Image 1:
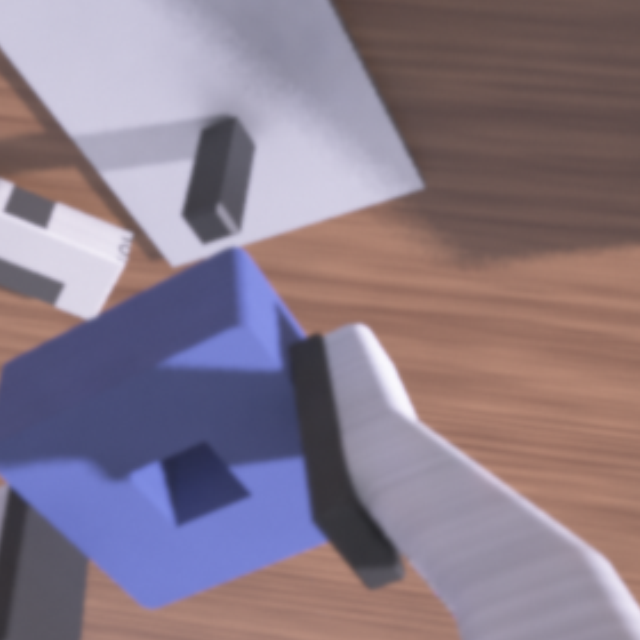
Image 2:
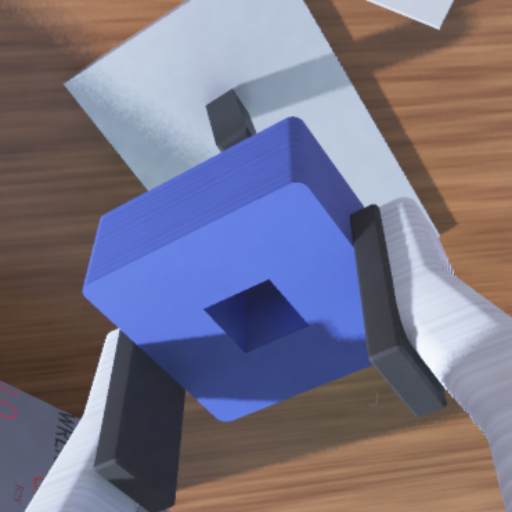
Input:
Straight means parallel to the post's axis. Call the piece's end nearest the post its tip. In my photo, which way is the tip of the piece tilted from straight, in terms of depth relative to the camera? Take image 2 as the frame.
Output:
Toward the camera

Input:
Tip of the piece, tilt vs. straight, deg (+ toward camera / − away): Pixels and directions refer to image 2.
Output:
8.3°

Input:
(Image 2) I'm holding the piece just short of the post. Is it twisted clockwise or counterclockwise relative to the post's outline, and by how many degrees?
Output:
Counterclockwise, 2.1 degrees.

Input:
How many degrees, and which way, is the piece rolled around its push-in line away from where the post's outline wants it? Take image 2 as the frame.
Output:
2.1° counterclockwise.

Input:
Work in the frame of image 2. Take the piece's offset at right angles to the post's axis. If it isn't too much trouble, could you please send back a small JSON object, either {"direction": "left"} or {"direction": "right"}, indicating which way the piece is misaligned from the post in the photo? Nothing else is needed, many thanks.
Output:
{"direction": "left"}

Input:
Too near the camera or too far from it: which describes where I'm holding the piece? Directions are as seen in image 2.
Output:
Too far from it.

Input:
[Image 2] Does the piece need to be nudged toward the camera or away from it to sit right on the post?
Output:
Toward it

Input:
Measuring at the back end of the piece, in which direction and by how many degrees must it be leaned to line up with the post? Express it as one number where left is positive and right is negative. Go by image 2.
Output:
-11.5°

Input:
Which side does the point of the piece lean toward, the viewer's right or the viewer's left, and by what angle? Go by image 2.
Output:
The viewer's right, 11.5°
